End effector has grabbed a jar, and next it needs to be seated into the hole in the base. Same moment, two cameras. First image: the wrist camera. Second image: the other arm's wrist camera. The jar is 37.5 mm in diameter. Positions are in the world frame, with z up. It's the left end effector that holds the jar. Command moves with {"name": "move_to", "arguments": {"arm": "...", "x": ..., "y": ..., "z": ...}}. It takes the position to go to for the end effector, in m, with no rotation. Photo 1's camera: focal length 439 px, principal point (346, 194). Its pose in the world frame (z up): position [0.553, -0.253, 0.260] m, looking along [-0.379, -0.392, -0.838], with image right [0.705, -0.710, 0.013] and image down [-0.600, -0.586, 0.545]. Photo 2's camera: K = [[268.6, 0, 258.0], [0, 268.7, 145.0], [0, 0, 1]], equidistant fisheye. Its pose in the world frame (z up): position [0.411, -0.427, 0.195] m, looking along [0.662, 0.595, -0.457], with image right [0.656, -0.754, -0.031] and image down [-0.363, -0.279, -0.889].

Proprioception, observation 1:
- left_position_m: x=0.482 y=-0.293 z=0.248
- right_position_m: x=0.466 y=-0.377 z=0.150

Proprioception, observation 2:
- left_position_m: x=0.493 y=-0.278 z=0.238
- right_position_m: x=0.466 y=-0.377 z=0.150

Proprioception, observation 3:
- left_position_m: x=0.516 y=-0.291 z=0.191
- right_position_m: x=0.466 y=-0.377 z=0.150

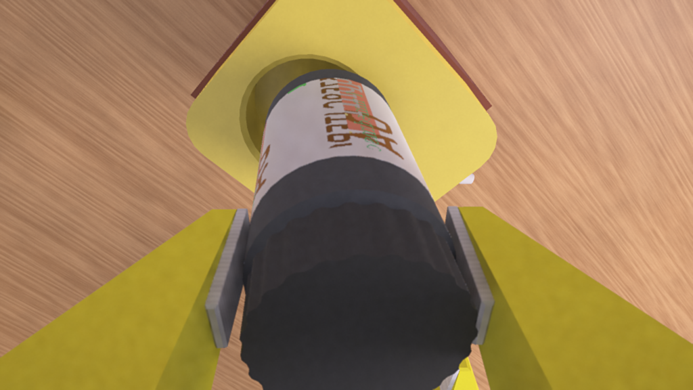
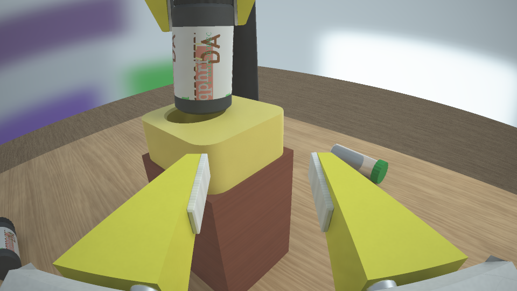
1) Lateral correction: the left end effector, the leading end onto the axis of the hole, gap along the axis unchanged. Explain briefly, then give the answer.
Now at x=0.516 y=-0.291 z=0.191
Move by x=-0.004 y=0.004 z=0.000
x: 0.516 - 0.004 = 0.512
y: -0.291 + 0.004 = -0.287
z: 0.191 + 0.000 = 0.191
Answer: {"name": "move_to", "arguments": {"arm": "left", "x": 0.512, "y": -0.287, "z": 0.191}}

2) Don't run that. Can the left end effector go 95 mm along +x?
{"name": "move_to", "arguments": {"arm": "left", "x": 0.611, "y": -0.291, "z": 0.191}}
